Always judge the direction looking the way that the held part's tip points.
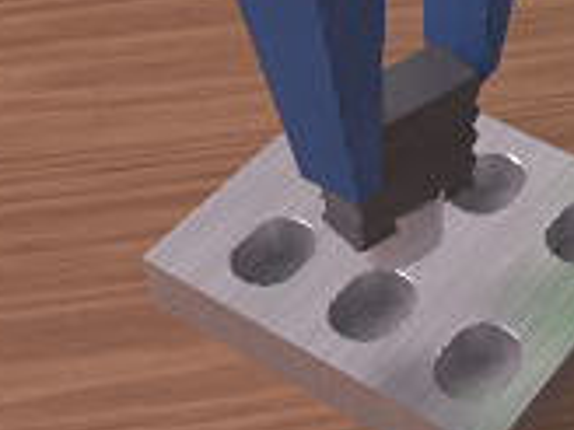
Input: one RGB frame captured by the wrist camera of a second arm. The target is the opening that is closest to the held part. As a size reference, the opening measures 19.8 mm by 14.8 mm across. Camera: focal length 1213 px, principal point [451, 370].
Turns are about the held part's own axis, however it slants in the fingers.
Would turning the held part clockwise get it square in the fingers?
No
